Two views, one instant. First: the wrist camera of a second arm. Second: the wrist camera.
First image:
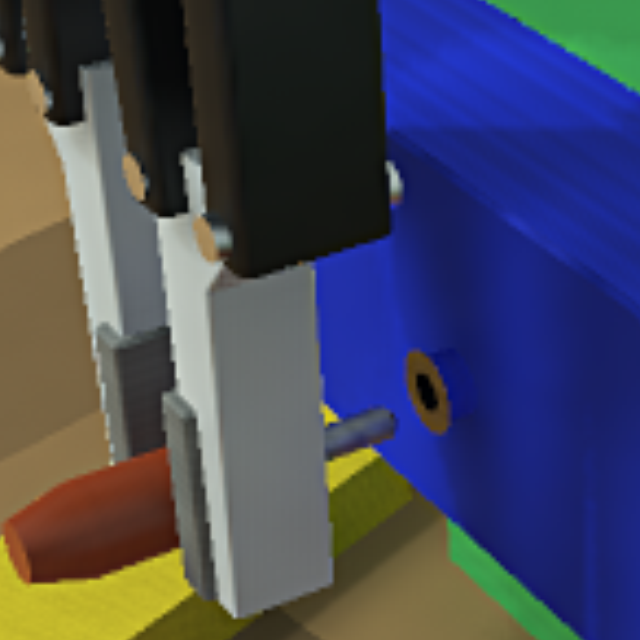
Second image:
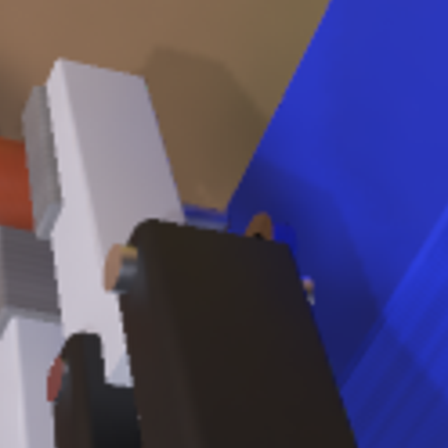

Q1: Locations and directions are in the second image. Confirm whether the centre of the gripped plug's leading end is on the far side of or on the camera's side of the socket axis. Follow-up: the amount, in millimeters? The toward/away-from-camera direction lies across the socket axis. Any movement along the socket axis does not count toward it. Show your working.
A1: The second image: tip at (225, 225), socket at (255, 249)
The first image: tip at (390, 420), socket at (427, 392)
Let g be the gap along the axis, d the offset away from the second image's camera, and s the offset downward in the second image
s ≈ -2.3 mm
In the second image it looks 4.5 mm out along the axis: 0.91 g + 0.41 d = 4.5
In the first image it looks 1.6 mm across the axis (down is positive): 1.0 d - 0.04 s = 1.6
Solving: g = 4.3 mm, d = 1.5 mm
Answer: 1.5 mm to the far side
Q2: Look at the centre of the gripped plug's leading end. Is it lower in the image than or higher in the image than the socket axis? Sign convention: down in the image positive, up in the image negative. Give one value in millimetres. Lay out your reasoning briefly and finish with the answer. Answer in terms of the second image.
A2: Tip at (225, 225), socket at (255, 249)
Gap along the axis ≈ 4.3 mm
Pushed straight in, it lands at (254, 231)
Its miss has a component of 18.1 px up in the image
Scale that way ≈ 7.71 px/mm
Offset = 18.1 / 7.71 = 2.3 mm
Answer: -2.3
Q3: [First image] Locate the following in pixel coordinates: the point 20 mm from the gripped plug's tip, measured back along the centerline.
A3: (229, 477)
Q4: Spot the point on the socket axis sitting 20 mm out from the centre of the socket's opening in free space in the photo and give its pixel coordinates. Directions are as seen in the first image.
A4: (266, 448)
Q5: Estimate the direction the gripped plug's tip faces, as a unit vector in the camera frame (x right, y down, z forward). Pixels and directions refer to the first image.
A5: [0.86, -0.32, 0.39]
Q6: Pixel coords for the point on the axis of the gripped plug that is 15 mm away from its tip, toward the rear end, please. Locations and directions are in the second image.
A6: (116, 204)
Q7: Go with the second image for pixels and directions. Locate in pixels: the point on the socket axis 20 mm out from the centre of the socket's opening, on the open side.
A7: (110, 223)
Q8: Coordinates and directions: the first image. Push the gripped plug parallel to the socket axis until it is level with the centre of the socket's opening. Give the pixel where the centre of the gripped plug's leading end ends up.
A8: (424, 408)
